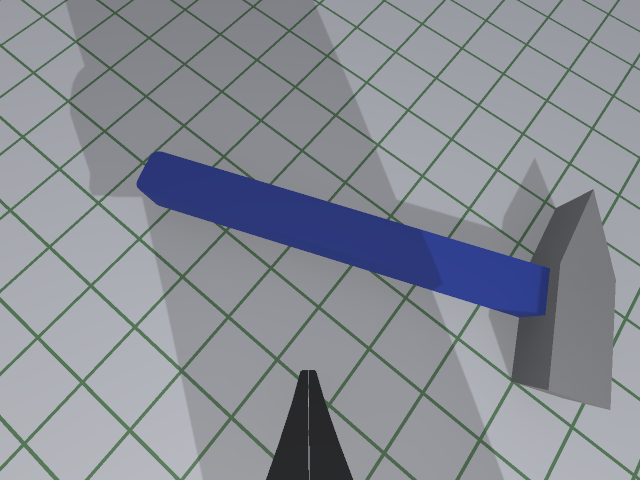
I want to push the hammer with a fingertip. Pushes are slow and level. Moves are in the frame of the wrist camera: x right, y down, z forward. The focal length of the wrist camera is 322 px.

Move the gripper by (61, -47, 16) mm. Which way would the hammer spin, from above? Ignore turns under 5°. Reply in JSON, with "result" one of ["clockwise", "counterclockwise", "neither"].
{"result": "clockwise"}
